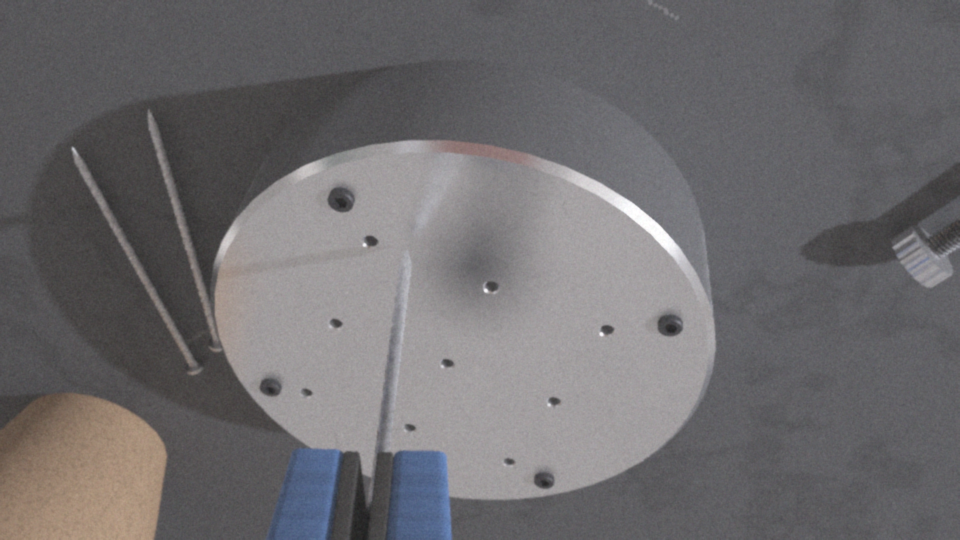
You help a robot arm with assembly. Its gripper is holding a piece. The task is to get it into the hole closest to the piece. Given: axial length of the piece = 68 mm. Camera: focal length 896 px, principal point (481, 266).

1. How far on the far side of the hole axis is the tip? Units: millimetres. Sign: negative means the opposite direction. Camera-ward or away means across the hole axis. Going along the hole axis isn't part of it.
-2.2
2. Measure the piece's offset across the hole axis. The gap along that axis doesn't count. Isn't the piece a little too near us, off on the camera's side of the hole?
Yes
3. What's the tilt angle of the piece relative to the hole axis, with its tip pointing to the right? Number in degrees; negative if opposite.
-6
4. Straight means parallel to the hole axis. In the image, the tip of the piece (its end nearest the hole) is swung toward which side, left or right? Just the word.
left
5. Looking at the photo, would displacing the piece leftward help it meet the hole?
Yes
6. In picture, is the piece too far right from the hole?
Yes
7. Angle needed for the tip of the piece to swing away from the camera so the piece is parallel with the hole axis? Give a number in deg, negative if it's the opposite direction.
+4
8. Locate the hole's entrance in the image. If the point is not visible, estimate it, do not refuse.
(370, 242)
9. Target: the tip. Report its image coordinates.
(407, 250)
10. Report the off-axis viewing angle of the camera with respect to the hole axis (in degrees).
42
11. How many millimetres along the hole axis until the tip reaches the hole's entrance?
1.8 mm
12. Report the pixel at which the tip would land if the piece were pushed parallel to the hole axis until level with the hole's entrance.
(408, 244)
